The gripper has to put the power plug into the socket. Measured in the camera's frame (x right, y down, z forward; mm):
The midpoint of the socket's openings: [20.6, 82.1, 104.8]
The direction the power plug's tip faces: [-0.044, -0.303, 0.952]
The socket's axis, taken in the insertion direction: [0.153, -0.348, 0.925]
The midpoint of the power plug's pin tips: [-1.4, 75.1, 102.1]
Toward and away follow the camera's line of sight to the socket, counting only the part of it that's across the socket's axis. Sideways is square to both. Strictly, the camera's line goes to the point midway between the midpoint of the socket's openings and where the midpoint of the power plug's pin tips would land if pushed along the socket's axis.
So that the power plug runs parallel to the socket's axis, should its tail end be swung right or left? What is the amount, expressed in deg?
Left, 11°
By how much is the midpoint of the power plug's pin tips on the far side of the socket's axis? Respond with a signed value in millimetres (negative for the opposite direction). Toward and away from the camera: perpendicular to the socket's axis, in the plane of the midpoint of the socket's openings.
-7.2
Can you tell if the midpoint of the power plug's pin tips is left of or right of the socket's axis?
Left
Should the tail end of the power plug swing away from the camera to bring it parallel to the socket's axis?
Yes
